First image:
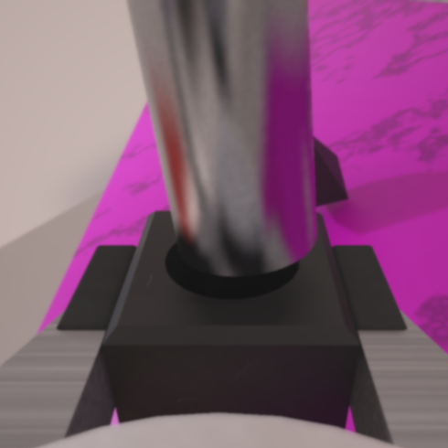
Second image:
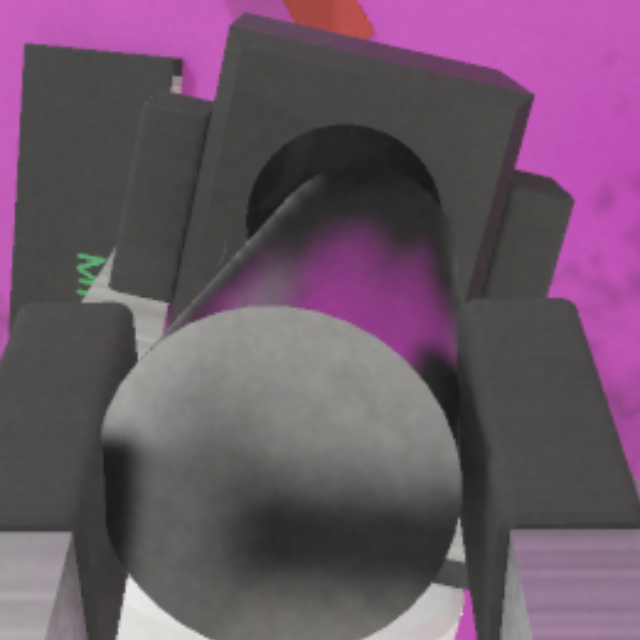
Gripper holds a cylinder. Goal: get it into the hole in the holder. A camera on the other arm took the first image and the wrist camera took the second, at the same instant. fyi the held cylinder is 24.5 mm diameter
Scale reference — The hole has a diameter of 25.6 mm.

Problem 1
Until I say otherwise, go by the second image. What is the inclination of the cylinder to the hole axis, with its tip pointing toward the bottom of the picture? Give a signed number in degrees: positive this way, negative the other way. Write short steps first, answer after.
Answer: Tip at (360, 262)
50 mm back along its center line: (320, 366)
If it were straight, that would be at (377, 395)
The difference has a component of 27.2 px toward the top of the picture
At about 10.65 px/mm, that's 27.2 / 10.65 = 2.6 mm
Its rear end leans asin(2.6 / 50) = 3° that way, so its tip points toward the bottom of the picture
Answer: +3
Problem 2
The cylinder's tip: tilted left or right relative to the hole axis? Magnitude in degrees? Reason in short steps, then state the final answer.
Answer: Tip at (360, 262)
50 mm back along its center line: (320, 366)
If it were straight, that would be at (377, 395)
The difference has a component of 57.0 px left
At about 11.25 px/mm, that's 57.0 / 11.25 = 5.1 mm
Its rear end leans asin(5.1 / 50) = 6° that way, so its tip points right
Answer: 6° right
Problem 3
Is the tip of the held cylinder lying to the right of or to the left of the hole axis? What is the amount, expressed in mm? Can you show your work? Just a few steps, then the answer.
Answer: Tip at (360, 262), hole at (344, 222)
Gap along the axis ≈ 6.4 mm
Pushed straight in, it lands at (359, 250)
Its miss has a component of 15.1 px right
Scale that way ≈ 7.65 px/mm
Offset = 15.1 / 7.65 = 2.0 mm
Answer: 2.0 mm right
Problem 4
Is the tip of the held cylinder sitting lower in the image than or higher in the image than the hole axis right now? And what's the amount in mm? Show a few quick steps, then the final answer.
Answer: Tip at (360, 262), hole at (344, 222)
Gap along the axis ≈ 6.4 mm
Pushed straight in, it lands at (359, 250)
Its miss has a component of 28.3 px toward the bottom of the picture
Scale that way ≈ 7.47 px/mm
Offset = 28.3 / 7.47 = 3.8 mm
Answer: 3.8 mm lower
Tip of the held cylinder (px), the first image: (247, 237)
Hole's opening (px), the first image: (232, 257)
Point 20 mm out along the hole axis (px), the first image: (231, 157)
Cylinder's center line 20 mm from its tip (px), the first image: (233, 126)
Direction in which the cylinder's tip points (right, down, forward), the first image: [0.11, 0.85, 0.51]
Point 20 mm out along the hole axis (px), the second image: (347, 258)
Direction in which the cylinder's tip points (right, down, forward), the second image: [0.12, -0.22, 0.97]
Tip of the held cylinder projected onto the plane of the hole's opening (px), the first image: (247, 267)
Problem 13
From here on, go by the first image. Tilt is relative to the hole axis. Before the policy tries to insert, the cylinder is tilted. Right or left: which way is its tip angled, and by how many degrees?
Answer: Right, 6 degrees
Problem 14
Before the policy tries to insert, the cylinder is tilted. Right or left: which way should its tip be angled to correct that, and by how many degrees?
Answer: Left, 6 degrees
